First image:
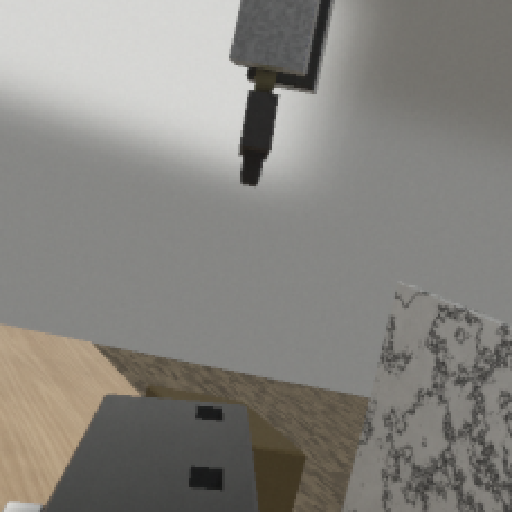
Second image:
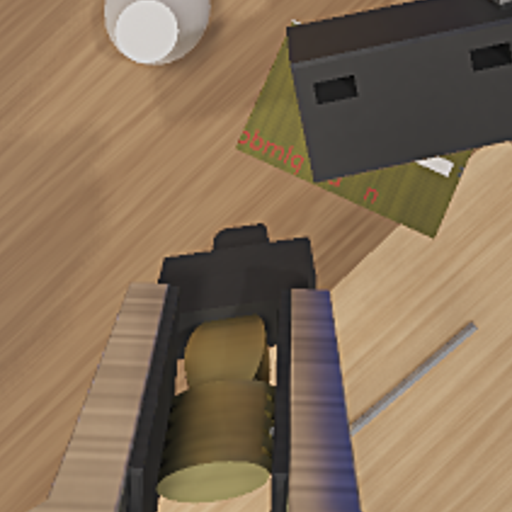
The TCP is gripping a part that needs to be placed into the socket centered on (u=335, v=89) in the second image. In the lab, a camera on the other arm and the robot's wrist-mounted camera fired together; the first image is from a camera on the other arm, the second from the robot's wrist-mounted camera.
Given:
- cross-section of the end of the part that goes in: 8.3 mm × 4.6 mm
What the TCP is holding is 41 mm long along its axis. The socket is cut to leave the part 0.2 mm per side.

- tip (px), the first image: x=248, y=184
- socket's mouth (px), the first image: x=209, y=413
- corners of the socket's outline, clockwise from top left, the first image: x=196, y=405, x=222, y=407, x=222, y=421, x=195, y=418
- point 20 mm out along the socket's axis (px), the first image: x=218, y=298
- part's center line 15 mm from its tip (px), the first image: x=259, y=117
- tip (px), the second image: x=244, y=236
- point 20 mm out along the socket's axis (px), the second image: x=347, y=152
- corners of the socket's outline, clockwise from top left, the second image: x=313, y=83, x=354, y=74, x=358, y=96, x=317, y=104
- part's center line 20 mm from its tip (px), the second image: x=231, y=335
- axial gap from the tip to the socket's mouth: 41 mm
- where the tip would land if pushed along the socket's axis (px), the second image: x=243, y=87
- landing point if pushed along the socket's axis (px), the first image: x=234, y=390
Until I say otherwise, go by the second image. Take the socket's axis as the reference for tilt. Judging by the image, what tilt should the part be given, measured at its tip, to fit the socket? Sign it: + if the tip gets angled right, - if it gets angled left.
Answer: -5°
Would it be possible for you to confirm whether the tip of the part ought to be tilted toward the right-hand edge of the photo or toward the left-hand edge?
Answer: It ought to be tilted toward the left-hand edge.
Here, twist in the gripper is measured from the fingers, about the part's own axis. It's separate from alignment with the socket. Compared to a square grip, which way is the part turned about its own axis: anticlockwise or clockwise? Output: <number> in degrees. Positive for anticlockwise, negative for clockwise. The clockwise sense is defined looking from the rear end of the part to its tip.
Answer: +12
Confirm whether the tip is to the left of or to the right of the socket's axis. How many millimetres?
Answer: 19 mm left
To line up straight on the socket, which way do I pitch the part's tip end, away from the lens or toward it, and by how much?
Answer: Toward the lens, 5°
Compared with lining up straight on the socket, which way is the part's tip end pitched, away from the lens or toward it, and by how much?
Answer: Away from the lens, 5°
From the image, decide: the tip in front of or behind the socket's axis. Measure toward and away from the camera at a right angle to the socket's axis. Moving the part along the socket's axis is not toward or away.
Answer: in front
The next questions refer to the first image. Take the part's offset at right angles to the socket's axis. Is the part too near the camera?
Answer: No
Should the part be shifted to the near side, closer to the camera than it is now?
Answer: Yes
